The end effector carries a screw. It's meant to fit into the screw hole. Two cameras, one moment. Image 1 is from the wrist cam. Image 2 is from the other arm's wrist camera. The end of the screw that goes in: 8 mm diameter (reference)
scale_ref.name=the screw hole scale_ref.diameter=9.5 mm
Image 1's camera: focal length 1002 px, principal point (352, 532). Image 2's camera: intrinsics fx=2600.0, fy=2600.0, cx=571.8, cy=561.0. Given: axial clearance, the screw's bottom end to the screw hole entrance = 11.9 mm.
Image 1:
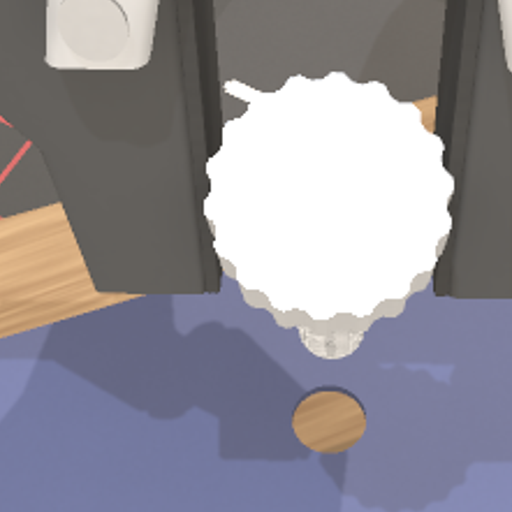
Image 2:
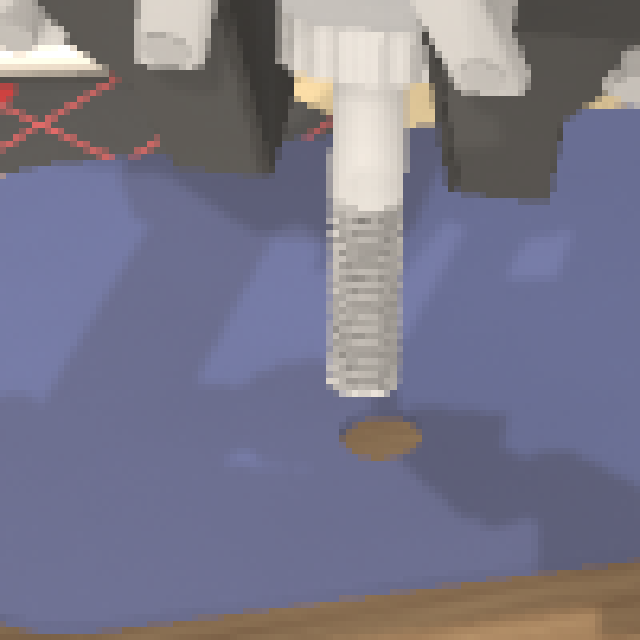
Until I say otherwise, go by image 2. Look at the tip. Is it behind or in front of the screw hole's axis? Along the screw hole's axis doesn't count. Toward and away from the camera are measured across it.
in front
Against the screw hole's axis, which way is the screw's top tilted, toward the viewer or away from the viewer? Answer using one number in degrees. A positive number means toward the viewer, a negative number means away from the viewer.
-15.9
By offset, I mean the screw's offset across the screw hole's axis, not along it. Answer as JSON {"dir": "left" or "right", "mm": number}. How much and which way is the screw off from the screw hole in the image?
{"dir": "left", "mm": 1.7}
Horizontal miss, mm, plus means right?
-1.7 mm
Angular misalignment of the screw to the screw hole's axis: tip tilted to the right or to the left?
left
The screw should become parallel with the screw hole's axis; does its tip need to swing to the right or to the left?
right
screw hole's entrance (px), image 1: (329, 419)
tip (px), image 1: (331, 327)
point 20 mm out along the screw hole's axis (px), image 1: (330, 340)
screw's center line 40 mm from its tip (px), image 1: (329, 203)
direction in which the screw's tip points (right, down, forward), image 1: [-0.02, 0.04, 1.00]
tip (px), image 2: (363, 384)
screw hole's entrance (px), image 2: (381, 433)
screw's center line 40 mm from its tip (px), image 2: (371, 23)
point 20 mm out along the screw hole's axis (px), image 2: (373, 291)
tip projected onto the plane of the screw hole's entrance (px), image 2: (368, 468)
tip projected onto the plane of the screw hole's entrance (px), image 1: (330, 374)
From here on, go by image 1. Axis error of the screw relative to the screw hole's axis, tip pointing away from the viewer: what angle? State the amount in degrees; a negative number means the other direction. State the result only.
16.5
